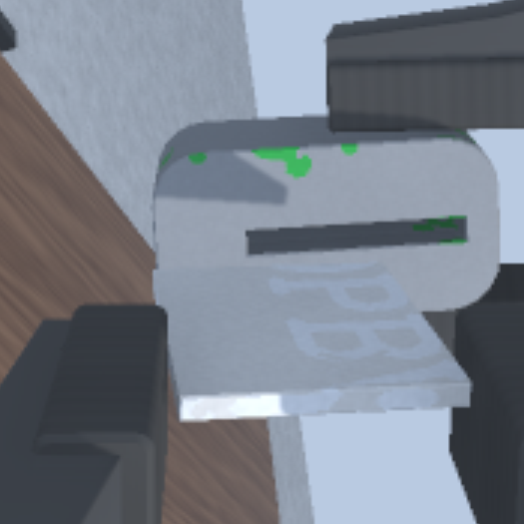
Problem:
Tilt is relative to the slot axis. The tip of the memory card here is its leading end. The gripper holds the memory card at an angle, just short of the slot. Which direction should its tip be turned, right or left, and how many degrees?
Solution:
Right, 6 degrees
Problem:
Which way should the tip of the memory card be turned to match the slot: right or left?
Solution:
Right
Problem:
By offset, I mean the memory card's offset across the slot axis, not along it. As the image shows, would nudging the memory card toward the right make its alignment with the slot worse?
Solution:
No
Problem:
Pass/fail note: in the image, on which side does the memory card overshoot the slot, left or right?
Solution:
Left
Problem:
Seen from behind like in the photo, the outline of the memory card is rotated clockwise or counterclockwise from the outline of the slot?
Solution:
clockwise
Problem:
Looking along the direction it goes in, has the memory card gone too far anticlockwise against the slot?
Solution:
No
